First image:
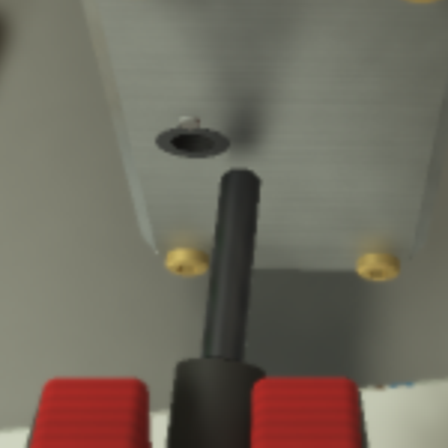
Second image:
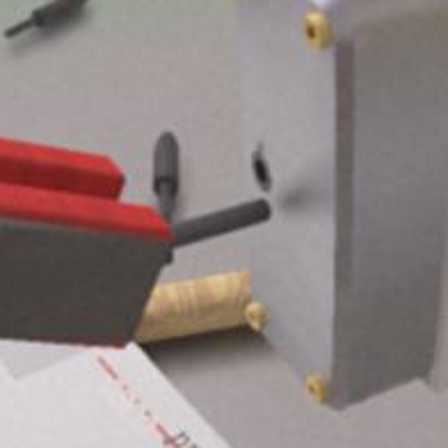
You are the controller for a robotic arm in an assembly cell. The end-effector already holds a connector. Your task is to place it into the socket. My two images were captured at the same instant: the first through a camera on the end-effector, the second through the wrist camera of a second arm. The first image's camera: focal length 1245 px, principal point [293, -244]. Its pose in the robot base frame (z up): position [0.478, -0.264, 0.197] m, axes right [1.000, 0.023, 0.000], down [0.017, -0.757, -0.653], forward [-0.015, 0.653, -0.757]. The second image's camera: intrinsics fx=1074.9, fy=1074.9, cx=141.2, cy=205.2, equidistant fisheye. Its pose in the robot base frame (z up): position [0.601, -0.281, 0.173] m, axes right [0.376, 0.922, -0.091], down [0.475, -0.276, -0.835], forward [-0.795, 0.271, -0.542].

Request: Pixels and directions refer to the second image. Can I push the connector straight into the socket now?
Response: Not yet. Swing the connector's rear end 3 degrees nearer to the camera, pivoting on its leading end. Shift the connector 6 mm toward the top of the picture and 1 mm further from the camera. Then guide it straight in.
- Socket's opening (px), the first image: [192, 142]
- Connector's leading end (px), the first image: [241, 173]
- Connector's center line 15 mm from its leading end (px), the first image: [224, 334]
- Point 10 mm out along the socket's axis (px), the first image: [184, 246]
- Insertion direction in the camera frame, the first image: [0.02, -0.76, 0.65]
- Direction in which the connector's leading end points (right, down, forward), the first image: [0.08, -0.77, 0.63]
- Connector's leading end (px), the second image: [268, 208]
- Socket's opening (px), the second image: [261, 171]
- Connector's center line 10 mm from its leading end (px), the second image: [211, 225]
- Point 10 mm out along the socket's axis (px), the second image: [206, 188]
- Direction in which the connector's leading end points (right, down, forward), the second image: [0.94, -0.27, 0.21]
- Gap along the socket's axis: 1 mm
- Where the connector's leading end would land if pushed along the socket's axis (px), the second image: [275, 206]
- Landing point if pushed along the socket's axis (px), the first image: [242, 160]
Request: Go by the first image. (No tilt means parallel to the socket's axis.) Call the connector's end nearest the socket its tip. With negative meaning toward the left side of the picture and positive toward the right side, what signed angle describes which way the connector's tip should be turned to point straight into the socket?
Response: -3°
